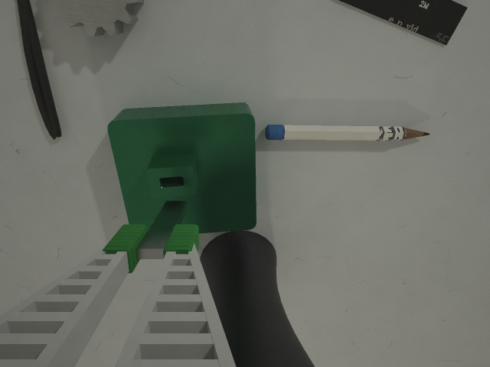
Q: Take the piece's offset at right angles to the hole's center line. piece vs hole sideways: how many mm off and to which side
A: 4.5 mm, right
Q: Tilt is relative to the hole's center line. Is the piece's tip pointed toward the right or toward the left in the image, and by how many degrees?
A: Toward the right, 7.0°
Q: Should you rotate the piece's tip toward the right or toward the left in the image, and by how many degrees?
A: Toward the left, 7.0°
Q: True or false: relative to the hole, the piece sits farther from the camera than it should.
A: True
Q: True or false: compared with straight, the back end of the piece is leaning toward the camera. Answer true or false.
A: true
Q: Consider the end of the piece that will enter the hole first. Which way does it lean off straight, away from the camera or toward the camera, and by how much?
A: Away from the camera, 8.3°
